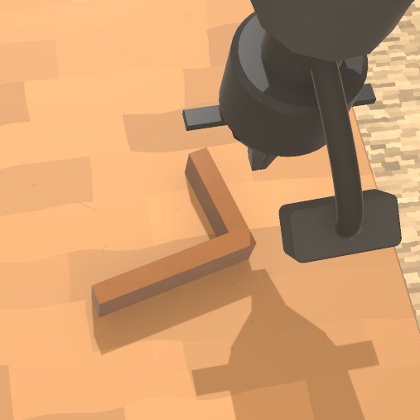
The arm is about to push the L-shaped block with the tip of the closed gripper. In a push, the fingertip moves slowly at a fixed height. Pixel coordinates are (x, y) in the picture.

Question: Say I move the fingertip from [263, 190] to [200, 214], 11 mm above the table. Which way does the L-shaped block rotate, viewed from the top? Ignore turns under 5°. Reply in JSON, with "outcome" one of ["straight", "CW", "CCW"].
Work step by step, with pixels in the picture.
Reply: In the picture, it goes mostly left.
The center of mass is at [188, 244].
The push's line passes above the center of mass.
Pushing left, above the center of mass, turns it counterclockwise.
Answer: {"outcome": "CCW"}
